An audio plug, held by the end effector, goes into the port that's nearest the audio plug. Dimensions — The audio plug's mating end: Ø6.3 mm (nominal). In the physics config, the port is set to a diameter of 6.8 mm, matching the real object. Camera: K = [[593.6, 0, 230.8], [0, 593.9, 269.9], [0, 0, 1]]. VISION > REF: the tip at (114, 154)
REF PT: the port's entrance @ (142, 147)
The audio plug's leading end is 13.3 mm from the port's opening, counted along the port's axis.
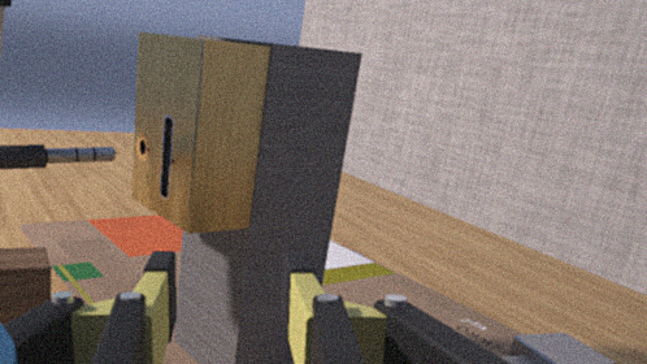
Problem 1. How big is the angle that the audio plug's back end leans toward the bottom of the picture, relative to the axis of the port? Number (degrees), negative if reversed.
0.9
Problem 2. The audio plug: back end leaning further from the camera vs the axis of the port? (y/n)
Yes
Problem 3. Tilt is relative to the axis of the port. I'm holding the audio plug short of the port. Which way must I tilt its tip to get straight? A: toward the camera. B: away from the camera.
B
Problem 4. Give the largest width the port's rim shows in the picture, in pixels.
15 px
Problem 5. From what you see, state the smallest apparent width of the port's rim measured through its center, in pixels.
7 px
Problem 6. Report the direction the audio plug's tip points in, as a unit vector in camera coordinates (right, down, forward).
[0.90, -0.11, 0.41]
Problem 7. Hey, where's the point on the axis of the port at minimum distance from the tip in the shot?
(115, 147)
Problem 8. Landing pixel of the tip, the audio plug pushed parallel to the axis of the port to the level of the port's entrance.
(142, 153)
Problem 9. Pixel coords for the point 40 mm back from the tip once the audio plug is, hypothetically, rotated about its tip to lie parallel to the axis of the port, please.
(22, 155)
